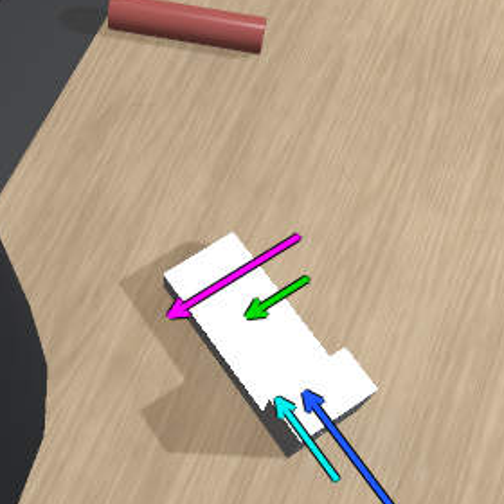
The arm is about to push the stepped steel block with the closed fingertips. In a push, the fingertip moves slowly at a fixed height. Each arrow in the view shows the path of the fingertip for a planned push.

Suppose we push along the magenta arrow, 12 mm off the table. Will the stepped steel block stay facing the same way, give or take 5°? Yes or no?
No

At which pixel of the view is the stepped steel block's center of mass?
(272, 354)

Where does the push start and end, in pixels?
From (297, 237) to (171, 314)
